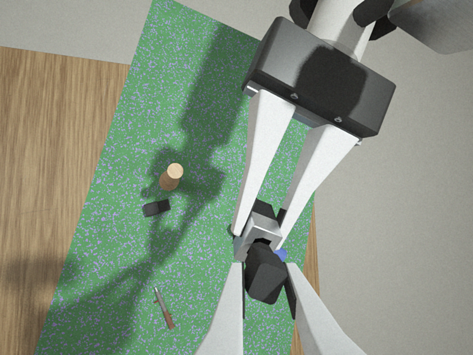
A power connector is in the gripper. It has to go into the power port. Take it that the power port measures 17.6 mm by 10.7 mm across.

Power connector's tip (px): (256, 255)
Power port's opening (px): (258, 248)
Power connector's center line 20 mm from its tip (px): (261, 269)
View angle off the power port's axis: 40°
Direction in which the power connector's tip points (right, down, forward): [-0.07, -0.07, 0.99]
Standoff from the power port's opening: 7.7 mm
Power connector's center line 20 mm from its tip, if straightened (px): (260, 280)
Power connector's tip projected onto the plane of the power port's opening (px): (254, 247)

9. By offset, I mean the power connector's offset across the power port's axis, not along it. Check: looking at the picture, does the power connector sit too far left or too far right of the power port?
Too far left

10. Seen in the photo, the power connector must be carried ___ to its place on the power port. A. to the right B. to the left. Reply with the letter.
A

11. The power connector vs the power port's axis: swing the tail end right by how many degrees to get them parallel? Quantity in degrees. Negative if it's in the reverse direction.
-5

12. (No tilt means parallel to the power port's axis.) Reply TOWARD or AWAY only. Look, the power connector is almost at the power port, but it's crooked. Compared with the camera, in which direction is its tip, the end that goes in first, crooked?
AWAY

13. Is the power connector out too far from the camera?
No

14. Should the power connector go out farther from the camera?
Yes
